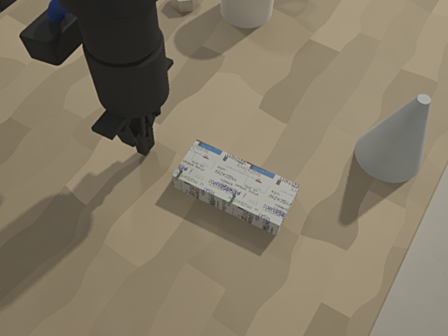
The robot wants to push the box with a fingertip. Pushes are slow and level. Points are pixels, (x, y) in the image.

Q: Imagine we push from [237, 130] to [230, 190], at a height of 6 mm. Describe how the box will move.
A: It slides, and turns counterclockwise by about 15° (seen from above).
